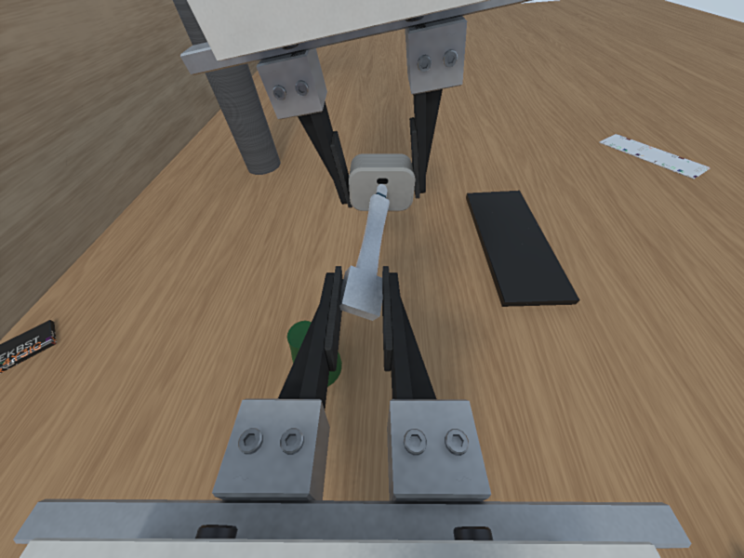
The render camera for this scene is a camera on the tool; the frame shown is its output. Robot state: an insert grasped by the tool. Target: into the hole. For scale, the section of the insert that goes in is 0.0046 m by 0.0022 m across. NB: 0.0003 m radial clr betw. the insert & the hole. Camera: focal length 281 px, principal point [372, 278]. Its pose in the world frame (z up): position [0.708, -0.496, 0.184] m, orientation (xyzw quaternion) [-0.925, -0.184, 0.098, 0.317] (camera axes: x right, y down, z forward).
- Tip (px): [382, 185]
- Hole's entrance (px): [382, 181]
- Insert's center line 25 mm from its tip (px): [374, 230]
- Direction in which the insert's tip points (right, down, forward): [0.15, -0.86, 0.49]
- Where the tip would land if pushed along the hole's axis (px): [382, 180]
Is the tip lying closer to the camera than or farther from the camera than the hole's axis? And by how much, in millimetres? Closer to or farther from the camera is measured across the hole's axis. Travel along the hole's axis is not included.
0.2 mm closer
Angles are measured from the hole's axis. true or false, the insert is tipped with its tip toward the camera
true
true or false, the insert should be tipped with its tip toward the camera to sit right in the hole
false
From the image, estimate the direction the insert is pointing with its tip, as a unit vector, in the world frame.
[-0.24, 0.96, 0.14]
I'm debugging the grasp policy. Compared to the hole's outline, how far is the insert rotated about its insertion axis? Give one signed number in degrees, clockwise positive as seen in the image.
28°
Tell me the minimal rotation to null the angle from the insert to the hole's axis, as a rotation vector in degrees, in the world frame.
[-13, -5, 10]
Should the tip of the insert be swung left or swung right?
It should be swung left.
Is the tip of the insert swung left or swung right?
It's swung right.
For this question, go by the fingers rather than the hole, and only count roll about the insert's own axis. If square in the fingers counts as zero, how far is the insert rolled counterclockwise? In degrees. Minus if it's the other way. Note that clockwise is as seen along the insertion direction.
-26
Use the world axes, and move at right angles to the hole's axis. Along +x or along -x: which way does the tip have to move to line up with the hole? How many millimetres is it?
0.1 mm -x
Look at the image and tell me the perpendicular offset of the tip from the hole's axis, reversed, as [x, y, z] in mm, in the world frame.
[-0.1, -0.1, -0.2]
